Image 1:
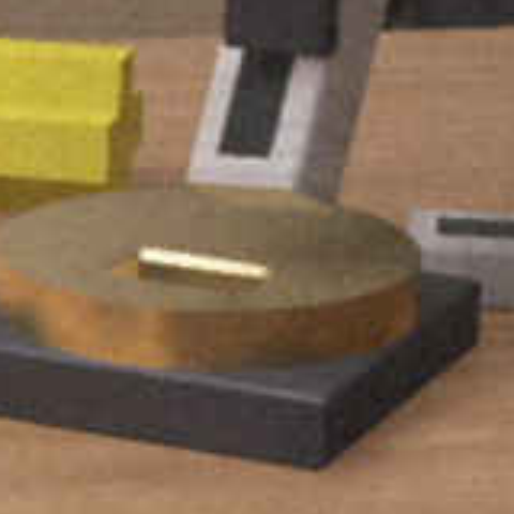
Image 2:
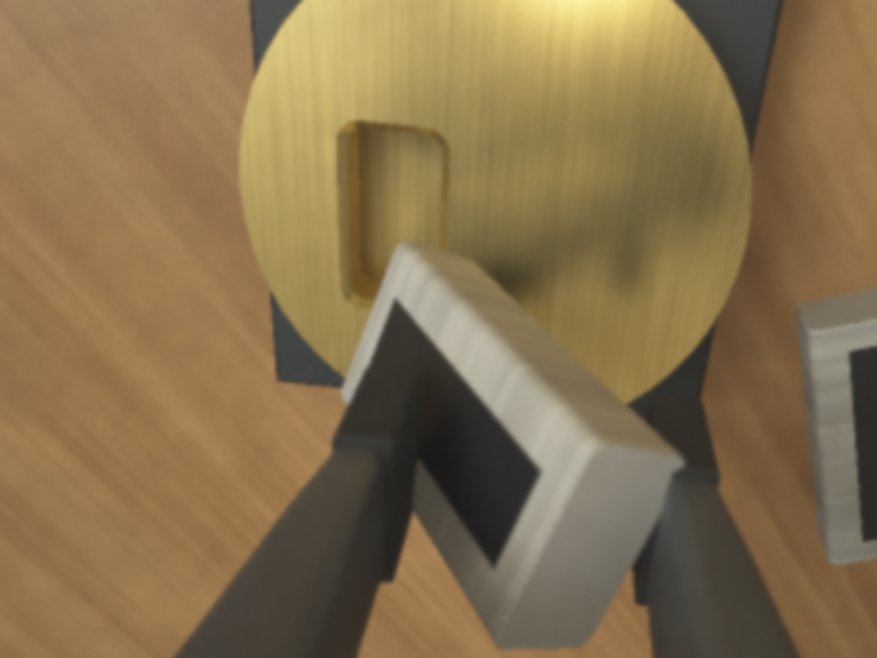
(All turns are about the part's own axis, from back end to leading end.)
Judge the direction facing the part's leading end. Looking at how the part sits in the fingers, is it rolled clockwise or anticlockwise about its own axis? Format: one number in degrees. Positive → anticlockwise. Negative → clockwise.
21

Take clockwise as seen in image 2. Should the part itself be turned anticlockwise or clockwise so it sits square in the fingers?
anticlockwise
